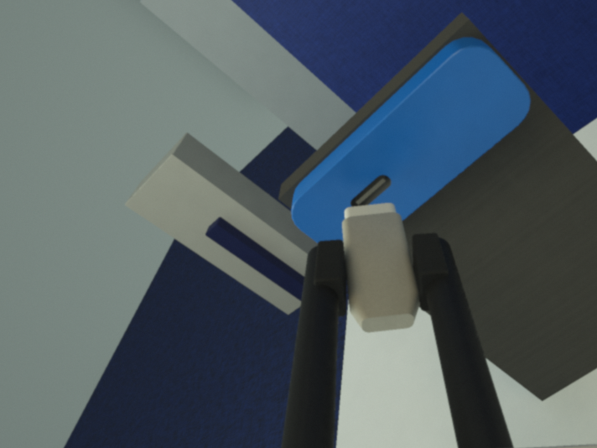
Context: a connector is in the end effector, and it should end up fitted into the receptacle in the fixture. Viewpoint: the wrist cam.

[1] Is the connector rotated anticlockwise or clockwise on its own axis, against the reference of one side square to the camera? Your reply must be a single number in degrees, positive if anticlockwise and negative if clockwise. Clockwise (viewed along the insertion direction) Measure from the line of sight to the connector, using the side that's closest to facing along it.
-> -4

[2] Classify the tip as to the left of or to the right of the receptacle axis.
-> left

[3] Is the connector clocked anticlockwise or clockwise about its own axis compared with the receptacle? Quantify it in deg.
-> clockwise, 41°

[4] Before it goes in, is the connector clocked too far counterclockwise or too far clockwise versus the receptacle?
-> clockwise

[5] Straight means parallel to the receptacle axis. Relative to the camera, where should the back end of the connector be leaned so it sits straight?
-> Toward the camera

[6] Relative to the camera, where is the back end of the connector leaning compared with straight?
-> Away from the camera

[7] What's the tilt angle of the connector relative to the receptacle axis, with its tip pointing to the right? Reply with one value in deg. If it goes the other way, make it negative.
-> -2

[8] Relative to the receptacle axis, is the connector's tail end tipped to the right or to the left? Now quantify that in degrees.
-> right, 2°
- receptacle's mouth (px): (370, 192)
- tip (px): (369, 210)
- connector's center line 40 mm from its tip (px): (386, 312)
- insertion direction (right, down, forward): [-0.02, -0.46, 0.89]
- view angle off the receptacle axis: 32°
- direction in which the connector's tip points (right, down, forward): [-0.08, -0.57, 0.82]
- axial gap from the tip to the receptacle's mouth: 10.9 mm
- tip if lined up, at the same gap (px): (372, 210)
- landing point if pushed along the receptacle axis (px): (367, 192)
